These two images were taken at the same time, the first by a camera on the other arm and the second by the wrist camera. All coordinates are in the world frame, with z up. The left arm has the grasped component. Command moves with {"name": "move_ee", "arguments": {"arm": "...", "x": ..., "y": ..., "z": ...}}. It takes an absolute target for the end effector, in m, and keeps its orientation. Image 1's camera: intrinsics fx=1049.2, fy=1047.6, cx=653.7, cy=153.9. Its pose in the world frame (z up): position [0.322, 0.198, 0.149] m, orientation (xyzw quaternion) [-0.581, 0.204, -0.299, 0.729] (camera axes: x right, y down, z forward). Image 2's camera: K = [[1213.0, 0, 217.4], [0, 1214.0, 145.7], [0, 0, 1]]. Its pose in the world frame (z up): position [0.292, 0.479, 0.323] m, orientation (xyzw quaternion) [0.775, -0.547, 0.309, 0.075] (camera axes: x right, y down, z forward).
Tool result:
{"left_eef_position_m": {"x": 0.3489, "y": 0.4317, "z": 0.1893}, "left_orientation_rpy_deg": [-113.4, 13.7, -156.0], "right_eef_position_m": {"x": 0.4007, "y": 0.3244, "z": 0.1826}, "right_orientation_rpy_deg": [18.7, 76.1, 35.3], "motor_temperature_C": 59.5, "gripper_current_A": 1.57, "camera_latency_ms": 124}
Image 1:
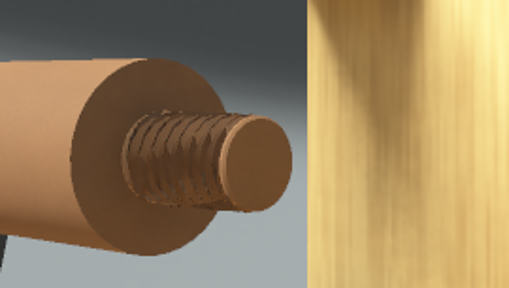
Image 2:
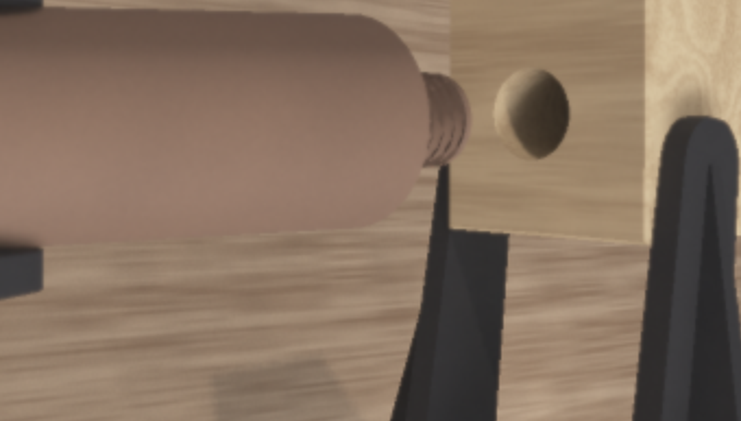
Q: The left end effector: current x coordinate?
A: 0.3489 m
